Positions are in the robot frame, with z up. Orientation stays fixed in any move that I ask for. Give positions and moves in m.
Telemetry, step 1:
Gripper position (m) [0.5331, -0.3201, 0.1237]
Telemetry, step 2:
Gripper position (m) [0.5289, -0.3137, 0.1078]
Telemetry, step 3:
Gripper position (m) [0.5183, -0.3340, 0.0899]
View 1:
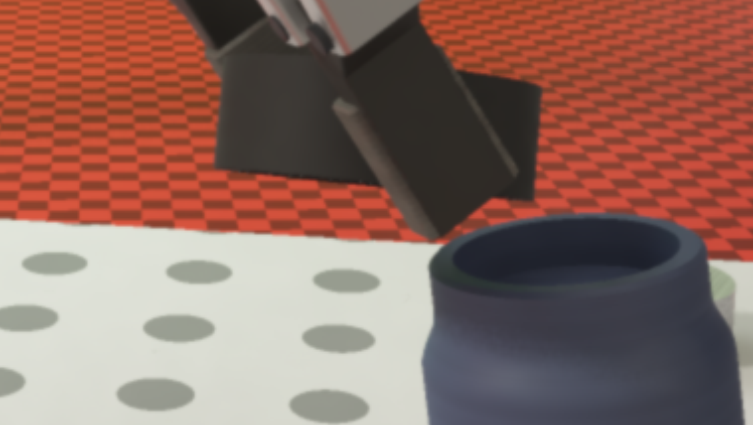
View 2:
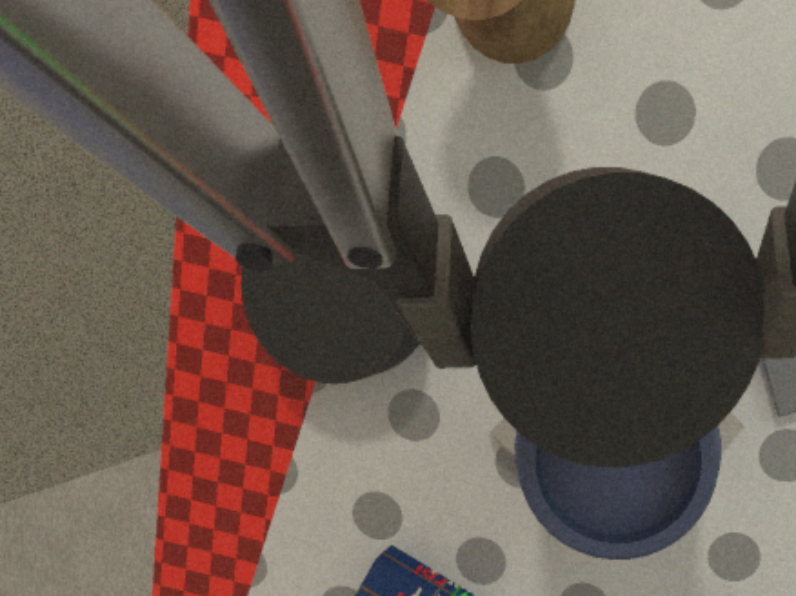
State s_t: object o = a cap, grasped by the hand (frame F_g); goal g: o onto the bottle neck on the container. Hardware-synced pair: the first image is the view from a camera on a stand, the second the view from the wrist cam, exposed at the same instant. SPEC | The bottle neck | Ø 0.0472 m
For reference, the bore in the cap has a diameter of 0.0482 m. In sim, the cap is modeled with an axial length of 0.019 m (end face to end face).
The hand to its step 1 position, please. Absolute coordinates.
[0.5331, -0.3201, 0.1237]
